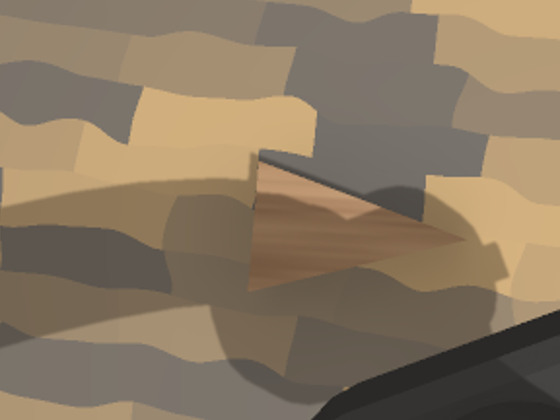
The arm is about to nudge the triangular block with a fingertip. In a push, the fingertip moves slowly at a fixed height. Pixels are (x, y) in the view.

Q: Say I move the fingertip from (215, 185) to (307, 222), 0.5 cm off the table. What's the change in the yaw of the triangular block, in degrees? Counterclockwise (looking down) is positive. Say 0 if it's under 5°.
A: 0
